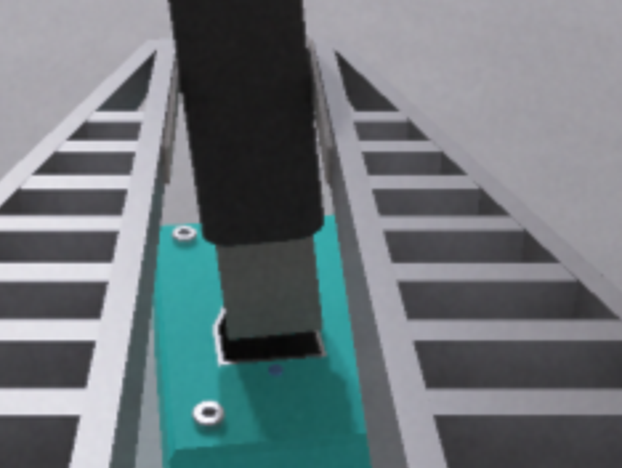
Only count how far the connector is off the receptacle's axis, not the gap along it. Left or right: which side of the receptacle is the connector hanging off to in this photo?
right
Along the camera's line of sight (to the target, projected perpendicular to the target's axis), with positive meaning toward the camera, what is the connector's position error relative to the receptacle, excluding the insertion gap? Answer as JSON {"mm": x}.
{"mm": -1}
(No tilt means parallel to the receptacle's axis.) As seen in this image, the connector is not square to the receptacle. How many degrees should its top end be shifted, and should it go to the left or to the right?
7 degrees, to the right
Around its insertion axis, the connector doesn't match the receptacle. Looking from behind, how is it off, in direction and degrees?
Clockwise by 7°
